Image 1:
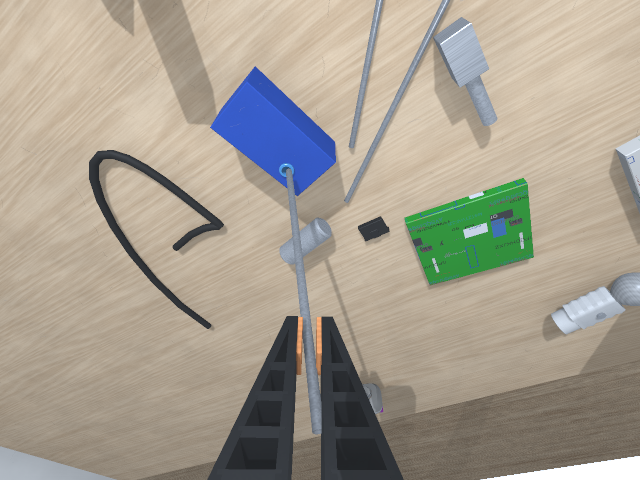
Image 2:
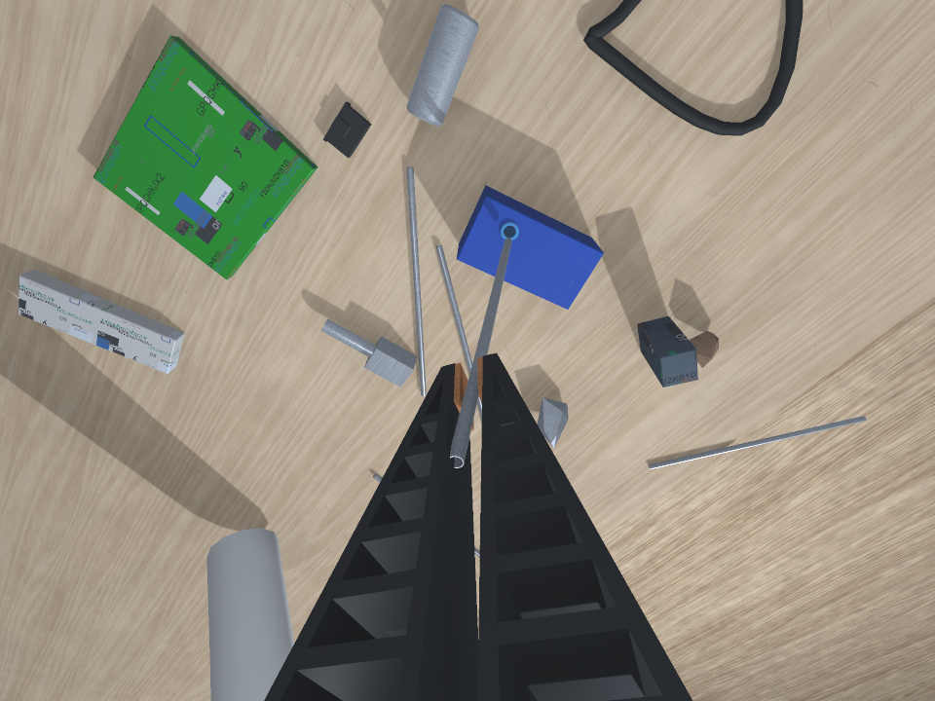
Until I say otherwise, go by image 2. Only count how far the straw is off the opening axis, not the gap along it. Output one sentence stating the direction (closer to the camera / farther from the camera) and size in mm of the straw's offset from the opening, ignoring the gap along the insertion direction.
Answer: The straw is 3 mm farther from the camera.
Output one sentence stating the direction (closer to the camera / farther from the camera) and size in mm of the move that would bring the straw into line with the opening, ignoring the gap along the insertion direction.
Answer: Move it 3 mm closer to the camera.
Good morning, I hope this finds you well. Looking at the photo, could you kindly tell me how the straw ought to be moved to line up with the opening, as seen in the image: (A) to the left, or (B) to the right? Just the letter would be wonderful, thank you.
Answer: B
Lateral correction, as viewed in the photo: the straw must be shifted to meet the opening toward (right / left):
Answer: Right
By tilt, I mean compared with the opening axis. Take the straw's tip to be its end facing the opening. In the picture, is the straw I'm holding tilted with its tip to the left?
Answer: No
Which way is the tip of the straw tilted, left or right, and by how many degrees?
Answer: Right, 8 degrees
